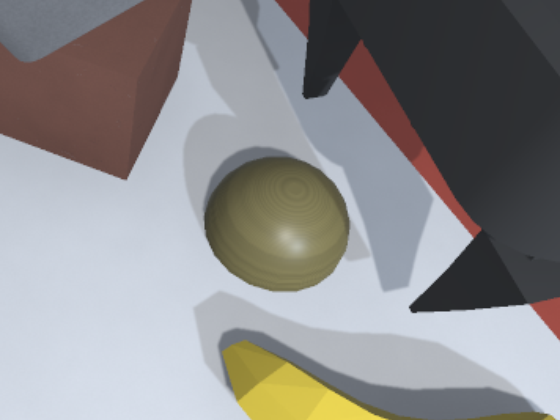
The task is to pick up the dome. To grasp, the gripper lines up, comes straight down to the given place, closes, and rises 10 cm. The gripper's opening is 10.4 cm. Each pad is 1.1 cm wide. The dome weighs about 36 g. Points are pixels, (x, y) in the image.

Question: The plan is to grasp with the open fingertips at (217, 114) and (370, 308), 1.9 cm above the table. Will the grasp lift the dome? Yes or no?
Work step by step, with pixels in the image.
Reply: Way in: clear.
The fingers overlap it by 1.1 cm from their tips.
They meet a corner or a slope.
That's too steep for friction to hold.
Answer: No
